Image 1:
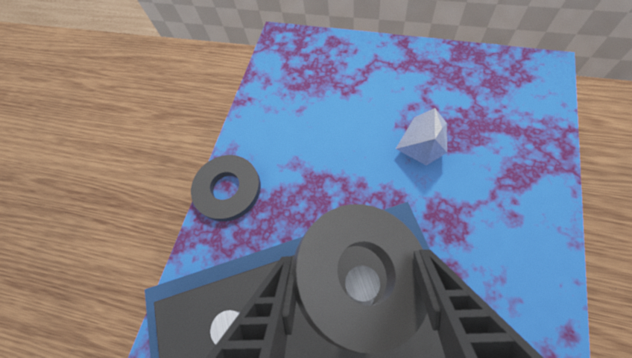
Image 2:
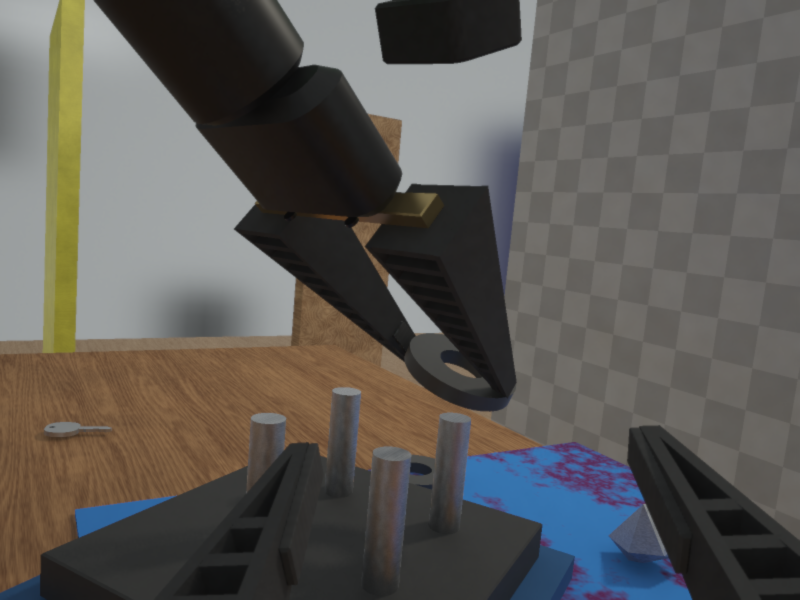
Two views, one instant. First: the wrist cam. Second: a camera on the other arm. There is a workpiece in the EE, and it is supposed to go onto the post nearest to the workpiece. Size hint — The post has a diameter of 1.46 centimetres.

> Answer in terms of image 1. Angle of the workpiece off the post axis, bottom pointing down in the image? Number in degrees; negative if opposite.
0
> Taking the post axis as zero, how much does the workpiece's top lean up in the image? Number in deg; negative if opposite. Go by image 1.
0
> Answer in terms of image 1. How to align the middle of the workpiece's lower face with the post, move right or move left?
Right
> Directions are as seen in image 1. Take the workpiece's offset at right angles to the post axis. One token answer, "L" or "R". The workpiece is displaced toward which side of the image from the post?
L
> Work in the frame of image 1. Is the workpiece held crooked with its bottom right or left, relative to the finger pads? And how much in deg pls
Left, 22°
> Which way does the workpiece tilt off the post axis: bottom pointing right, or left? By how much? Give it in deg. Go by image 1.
Left, 22°
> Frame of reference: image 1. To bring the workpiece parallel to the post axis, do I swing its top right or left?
Left
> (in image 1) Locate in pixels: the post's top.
[362, 283]
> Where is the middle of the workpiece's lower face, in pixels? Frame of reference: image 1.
[359, 275]
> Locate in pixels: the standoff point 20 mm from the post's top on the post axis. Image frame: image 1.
[363, 275]
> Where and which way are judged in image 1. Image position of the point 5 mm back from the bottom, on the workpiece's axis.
[364, 273]
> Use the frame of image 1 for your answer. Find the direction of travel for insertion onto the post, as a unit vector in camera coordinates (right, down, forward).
[0.10, 0.41, 0.91]
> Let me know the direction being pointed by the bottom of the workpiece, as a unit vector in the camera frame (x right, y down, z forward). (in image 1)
[-0.27, 0.41, 0.87]
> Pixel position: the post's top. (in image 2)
[455, 417]
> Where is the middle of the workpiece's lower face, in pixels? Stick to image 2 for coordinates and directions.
[457, 376]
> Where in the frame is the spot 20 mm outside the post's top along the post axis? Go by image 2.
[459, 375]
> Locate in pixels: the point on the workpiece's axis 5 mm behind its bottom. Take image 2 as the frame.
[461, 367]
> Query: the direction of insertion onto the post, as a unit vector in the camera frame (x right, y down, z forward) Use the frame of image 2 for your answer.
[-0.09, 0.99, 0.12]
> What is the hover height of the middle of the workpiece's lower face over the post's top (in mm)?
18.7 mm
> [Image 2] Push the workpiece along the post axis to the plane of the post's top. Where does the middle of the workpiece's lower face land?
[453, 416]
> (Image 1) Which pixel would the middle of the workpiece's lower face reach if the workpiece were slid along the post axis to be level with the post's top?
[358, 282]
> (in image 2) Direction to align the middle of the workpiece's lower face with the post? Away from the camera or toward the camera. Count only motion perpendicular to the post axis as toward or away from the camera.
Toward
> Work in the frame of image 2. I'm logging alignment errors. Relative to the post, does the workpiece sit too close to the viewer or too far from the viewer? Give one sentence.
It sits too far from the viewer.
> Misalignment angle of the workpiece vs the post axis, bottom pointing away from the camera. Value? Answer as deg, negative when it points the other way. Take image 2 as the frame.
14
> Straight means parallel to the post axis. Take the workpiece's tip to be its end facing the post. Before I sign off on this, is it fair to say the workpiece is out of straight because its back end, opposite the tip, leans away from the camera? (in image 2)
No
